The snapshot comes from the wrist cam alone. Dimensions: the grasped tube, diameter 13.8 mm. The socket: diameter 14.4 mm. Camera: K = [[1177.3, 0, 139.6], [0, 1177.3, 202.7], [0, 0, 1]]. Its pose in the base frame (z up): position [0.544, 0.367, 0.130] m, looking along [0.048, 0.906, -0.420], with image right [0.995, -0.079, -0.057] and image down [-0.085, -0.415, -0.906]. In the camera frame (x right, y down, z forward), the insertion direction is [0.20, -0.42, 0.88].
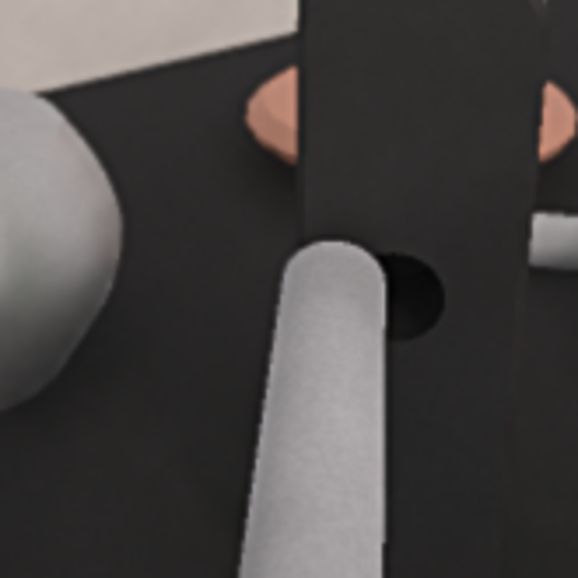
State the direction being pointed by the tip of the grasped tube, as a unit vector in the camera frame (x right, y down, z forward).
[0.18, -0.48, 0.86]

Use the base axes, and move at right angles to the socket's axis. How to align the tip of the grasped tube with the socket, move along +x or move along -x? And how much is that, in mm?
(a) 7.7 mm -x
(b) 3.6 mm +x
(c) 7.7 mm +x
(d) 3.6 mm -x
c

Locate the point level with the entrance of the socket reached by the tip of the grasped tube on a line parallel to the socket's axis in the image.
[335, 270]

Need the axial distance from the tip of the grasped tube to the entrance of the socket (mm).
4.2 mm

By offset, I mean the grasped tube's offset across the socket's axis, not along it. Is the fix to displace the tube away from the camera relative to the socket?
Yes

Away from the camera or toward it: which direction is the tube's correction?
Away from the camera.

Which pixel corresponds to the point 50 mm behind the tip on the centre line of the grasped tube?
[312, 550]

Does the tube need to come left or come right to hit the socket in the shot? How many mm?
Right, 8.2 mm

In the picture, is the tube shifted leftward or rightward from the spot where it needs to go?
It's shifted leftward.

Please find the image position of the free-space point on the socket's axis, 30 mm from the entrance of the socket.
[388, 424]

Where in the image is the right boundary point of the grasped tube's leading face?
[384, 288]

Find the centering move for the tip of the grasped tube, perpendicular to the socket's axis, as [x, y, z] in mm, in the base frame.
[7.7, -2.3, -4.0]

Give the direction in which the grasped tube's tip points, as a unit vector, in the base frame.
[0.26, 0.96, 0.06]

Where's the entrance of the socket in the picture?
[392, 298]

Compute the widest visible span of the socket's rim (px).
104 px

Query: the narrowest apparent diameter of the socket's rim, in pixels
88 px

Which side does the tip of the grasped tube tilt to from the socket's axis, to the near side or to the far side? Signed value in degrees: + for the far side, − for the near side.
-3

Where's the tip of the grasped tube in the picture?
[333, 284]
